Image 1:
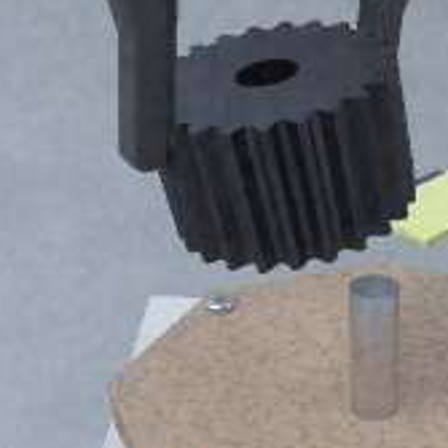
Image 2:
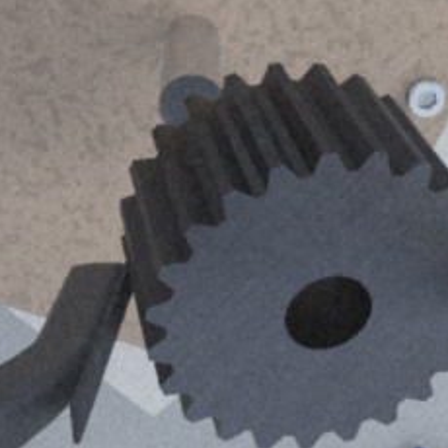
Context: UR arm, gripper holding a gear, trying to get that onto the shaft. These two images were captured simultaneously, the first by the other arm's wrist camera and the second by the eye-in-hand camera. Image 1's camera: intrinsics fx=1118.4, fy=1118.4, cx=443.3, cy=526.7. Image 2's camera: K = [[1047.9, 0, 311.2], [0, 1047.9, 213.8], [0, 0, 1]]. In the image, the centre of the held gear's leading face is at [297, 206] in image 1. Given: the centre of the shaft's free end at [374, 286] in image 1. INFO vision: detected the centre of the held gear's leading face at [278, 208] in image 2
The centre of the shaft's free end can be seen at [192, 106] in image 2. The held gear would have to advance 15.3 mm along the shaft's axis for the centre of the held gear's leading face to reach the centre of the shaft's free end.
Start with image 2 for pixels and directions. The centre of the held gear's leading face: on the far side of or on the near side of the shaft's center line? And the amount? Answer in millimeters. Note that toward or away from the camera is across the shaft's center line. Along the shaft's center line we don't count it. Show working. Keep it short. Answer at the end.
Image 2: leading end at [278, 208], shaft at [192, 106]
Image 1: leading end at [297, 206], shaft at [374, 286]
Let g be the gap along the axis, d the offset away from image 2's camera, and s the offset to the right in image 2
s ≈ 9.8 mm
In image 2 it looks 12.5 mm out along the axis: 0.39 g + 0.92 d - 0.08 s = 12.5
In image 1 it looks 12.5 mm out along the axis: 0.89 g + 0.29 d - 0.35 s = 12.5
Solving: g = 15.3 mm, d = 7.9 mm
So: Far side, 7.9 mm
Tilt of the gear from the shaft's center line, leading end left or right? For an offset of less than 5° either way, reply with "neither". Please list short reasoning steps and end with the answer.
Leading end at [278, 208]
20 mm back along its center line: [323, 303]
If it were straight, that would be at [292, 297]
The difference has a component of 31.5 px right
At about 9.3 px/mm, that's 31.5 / 9.3 = 3.4 mm
Its back end leans asin(3.4 / 20) = 10° that way, so its leading end points left
So: Left
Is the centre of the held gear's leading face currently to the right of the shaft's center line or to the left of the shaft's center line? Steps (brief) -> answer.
Leading end at [278, 208], shaft at [192, 106]
Gap along the axis ≈ 15.3 mm
Pushed straight on, it lands at [270, 155]
Its miss has a component of 73.3 px right
Scale that way ≈ 7.48 px/mm
Offset = 73.3 / 7.48 = 9.8 mm
So: Right
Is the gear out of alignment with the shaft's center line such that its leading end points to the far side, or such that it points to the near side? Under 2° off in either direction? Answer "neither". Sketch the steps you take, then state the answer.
Leading end at [278, 208]
20 mm back along its center line: [323, 303]
If it were straight, that would be at [292, 297]
The difference has a component of 10.6 px to the far side
At about 7.77 px/mm, that's 10.6 / 7.77 = 1.4 mm
Its back end leans asin(1.4 / 20) = 4° that way, so its leading end points to the near side
So: Near side
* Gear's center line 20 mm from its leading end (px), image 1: [269, 85]
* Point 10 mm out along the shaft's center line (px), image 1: [374, 231]
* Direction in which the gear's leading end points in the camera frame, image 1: [0.12, 0.71, 0.70]
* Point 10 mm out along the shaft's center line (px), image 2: [192, 138]
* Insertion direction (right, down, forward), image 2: [-0.10, -0.48, 0.87]
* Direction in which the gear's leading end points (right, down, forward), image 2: [-0.27, -0.52, 0.81]
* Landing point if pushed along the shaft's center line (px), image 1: [301, 292]
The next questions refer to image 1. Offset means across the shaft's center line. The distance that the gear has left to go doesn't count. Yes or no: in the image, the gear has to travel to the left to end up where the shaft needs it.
No
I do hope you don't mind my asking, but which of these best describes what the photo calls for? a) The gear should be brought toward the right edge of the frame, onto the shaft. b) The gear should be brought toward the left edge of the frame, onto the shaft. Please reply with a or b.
a
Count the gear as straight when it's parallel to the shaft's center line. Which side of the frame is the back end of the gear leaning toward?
Left
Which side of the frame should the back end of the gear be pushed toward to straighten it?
Right
